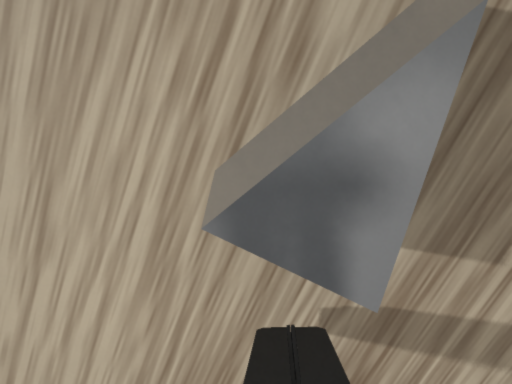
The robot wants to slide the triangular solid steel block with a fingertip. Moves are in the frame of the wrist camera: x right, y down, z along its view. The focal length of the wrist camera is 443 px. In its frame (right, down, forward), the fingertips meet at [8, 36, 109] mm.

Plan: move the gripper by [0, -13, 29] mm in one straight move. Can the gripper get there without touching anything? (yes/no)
no
